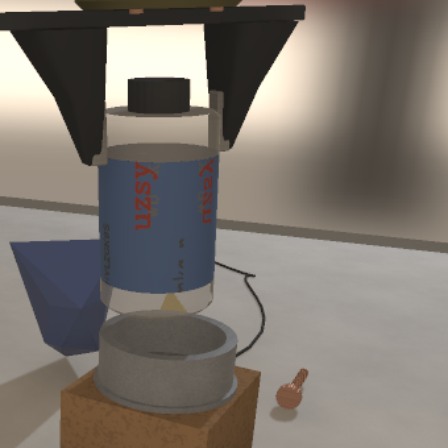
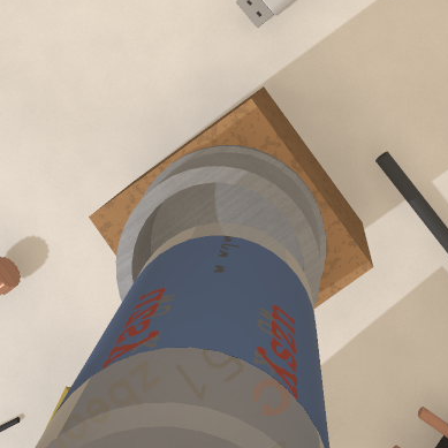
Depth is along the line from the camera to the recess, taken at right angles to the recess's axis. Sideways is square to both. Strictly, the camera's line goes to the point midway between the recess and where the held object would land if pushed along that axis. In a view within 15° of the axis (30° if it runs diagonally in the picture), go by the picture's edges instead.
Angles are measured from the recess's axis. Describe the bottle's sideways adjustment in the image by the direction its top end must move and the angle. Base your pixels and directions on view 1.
Right, 3°
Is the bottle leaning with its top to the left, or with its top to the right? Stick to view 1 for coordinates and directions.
Top to the left
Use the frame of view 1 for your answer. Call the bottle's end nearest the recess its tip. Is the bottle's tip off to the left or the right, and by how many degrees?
The right, 3°
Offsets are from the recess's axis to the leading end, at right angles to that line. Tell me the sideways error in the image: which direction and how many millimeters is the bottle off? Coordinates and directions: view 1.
Left, 6.3 mm
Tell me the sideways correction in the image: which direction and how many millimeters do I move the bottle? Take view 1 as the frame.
Right, 6.3 mm
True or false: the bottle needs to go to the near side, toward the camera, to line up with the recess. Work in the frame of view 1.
True
